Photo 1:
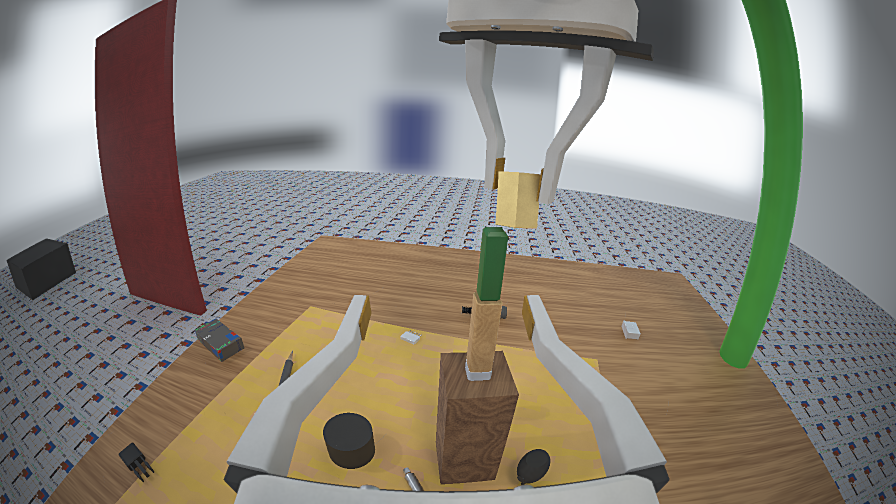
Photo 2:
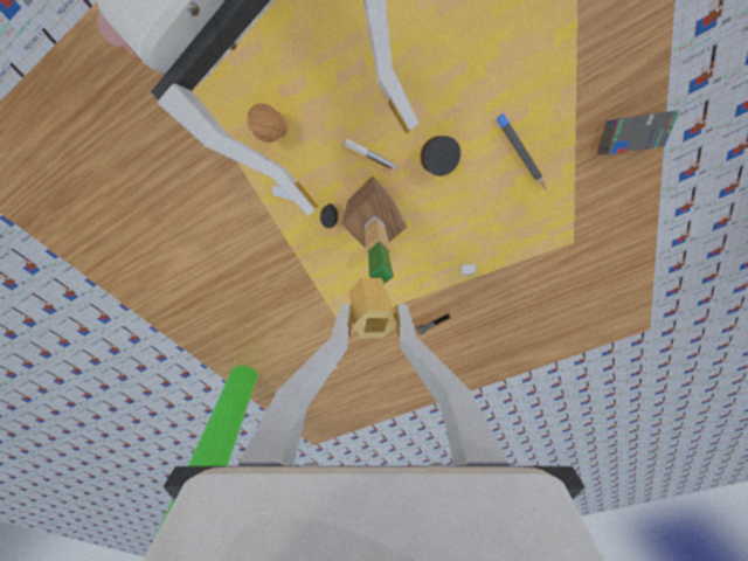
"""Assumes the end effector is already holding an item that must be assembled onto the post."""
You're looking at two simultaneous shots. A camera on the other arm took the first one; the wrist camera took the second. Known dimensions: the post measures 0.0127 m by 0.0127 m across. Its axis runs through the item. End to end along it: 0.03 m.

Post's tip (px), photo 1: (495,229)
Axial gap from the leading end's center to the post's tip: 3 mm

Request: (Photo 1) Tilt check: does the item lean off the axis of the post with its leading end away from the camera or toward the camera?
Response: Toward

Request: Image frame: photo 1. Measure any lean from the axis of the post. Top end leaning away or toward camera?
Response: away

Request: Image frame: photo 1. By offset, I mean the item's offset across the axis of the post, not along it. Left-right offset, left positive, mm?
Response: -12 mm

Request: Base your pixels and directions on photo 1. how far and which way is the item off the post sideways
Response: 12 mm right
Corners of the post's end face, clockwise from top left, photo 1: (484,226), (502,226), (506,232), (488,232)
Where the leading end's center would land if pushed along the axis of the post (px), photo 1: (516,229)
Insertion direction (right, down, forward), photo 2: [-0.04, -0.51, 0.86]
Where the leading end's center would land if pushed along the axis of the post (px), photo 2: (368,289)
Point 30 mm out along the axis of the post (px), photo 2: (385,304)
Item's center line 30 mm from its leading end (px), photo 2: (375,325)
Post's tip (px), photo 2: (381,277)
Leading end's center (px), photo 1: (516,225)
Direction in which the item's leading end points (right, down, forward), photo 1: [-0.05, 0.97, 0.23]
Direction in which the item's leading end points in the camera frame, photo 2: [-0.16, -0.63, 0.76]

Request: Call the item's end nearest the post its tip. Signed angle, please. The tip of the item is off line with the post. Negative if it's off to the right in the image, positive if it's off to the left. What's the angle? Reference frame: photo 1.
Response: -2°

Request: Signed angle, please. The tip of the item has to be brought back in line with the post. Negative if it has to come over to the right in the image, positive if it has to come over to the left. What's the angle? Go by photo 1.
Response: 2°
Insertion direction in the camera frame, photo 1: [-0.05, 0.91, 0.41]
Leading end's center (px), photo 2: (368,291)
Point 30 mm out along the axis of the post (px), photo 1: (500,177)

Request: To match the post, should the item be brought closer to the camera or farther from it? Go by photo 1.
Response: Closer

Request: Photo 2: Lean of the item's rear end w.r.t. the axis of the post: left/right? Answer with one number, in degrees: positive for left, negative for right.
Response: -6

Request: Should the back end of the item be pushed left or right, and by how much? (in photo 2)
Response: Left, 6°
